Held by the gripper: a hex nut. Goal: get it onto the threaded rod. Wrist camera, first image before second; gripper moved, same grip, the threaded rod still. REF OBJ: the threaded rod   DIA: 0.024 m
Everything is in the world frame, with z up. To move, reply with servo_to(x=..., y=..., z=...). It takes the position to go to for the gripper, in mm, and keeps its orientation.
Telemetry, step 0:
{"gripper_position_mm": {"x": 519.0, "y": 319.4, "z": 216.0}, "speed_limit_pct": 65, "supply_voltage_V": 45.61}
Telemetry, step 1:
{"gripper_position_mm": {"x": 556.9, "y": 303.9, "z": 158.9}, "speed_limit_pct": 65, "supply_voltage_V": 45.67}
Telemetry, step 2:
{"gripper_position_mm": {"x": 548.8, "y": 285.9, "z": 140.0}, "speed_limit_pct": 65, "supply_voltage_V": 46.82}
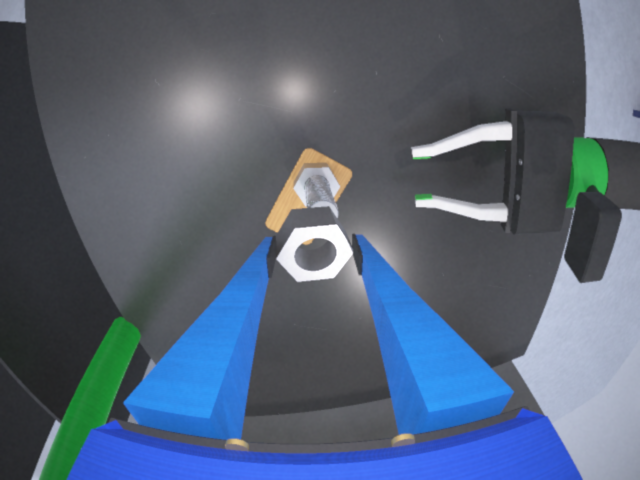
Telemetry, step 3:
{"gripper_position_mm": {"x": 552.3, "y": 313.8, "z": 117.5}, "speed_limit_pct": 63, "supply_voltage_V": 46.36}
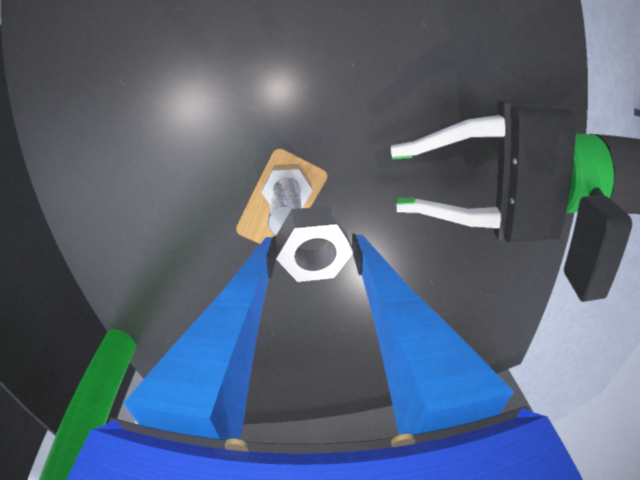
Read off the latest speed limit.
63%
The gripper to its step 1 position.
servo_to(x=556.9, y=303.9, z=158.9)
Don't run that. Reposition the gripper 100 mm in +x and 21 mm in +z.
servo_to(x=652.3, y=313.8, z=138.5)
